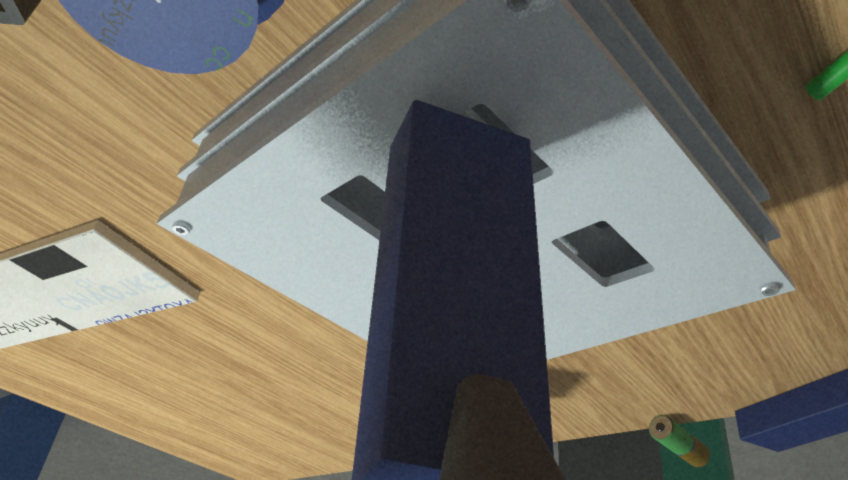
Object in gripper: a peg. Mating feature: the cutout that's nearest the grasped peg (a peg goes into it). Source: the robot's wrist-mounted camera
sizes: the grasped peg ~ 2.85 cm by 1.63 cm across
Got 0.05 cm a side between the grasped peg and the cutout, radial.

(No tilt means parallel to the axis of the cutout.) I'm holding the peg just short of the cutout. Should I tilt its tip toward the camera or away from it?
Toward the camera.
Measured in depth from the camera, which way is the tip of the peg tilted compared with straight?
Away from the camera
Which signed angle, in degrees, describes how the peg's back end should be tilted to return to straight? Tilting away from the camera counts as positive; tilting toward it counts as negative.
+3°
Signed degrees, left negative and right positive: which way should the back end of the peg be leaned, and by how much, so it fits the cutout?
-3°
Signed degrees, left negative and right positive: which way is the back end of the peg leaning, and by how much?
+3°
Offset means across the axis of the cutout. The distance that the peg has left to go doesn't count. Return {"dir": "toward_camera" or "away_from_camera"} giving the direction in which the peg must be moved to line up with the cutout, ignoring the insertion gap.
{"dir": "away_from_camera"}
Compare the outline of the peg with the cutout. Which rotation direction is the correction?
Clockwise
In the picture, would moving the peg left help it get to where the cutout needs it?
No
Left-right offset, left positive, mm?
7.8 mm
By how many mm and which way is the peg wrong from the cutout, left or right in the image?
7.8 mm left
